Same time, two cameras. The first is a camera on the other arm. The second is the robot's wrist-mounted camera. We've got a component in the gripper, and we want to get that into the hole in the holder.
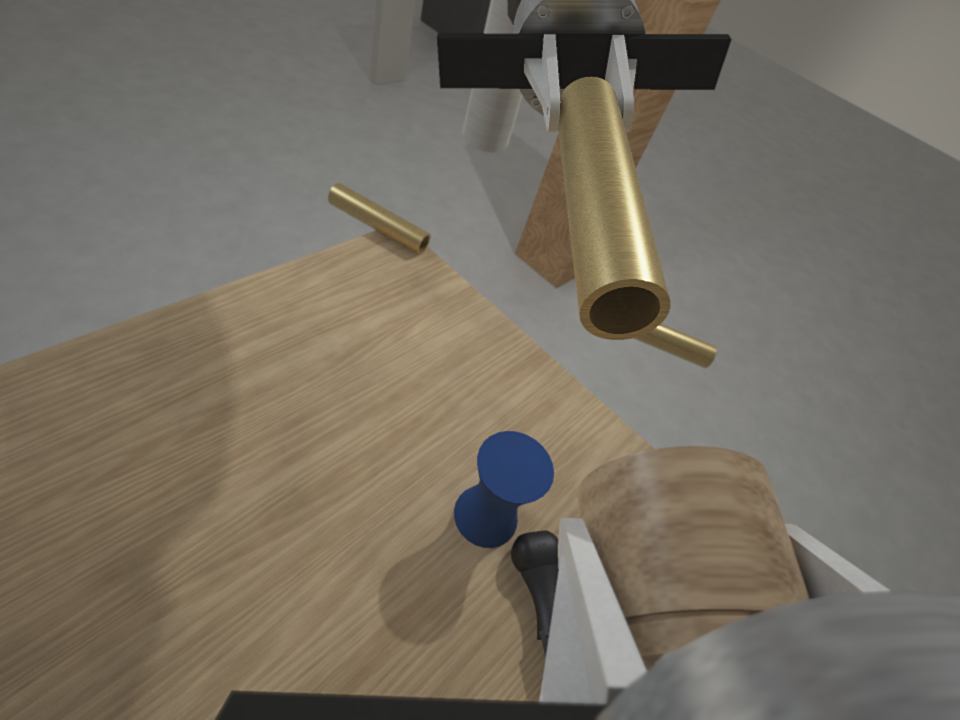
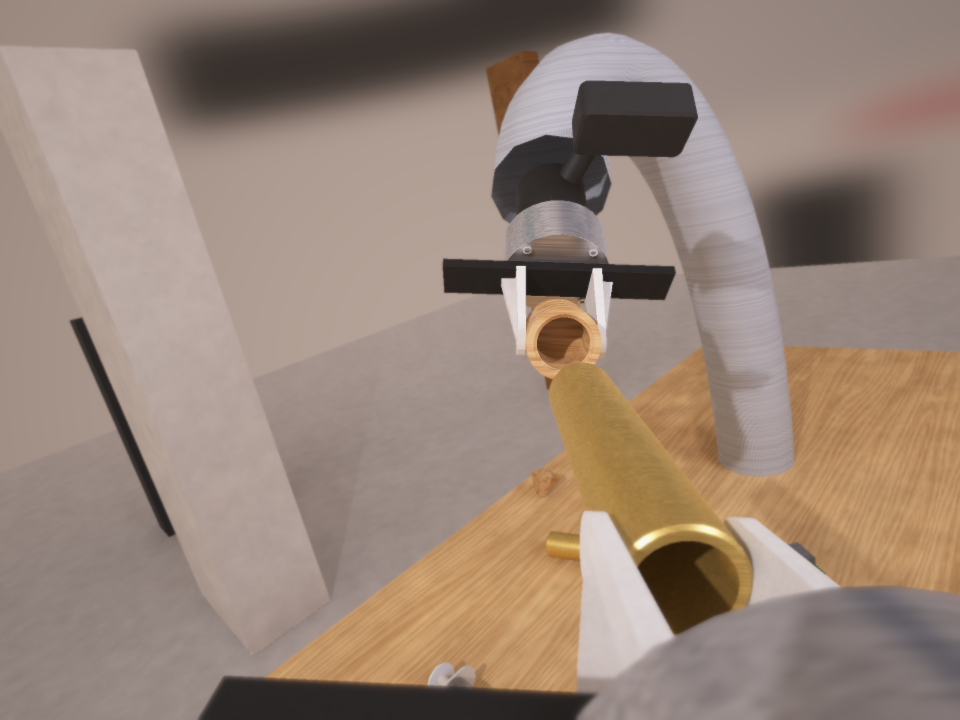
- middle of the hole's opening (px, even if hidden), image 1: x=669, y=490
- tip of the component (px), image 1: x=624, y=311
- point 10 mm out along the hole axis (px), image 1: x=659, y=444
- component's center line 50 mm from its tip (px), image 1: x=603, y=198
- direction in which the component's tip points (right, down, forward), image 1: [-0.03, 0.79, -0.61]
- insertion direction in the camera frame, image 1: [-0.03, 0.79, -0.61]
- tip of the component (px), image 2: x=580, y=393
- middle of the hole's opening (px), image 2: x=563, y=344
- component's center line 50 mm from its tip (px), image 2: x=609, y=447
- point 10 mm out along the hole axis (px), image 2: x=566, y=349
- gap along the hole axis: 53 mm
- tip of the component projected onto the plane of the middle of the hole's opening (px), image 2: x=562, y=358
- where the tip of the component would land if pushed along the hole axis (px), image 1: x=660, y=504
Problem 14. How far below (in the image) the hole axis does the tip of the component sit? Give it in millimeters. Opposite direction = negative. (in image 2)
7
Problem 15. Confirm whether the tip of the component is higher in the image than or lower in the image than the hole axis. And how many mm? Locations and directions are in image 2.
lower, 7 mm
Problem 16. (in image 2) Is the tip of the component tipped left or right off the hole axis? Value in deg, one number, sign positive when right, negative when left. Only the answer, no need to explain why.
0.0
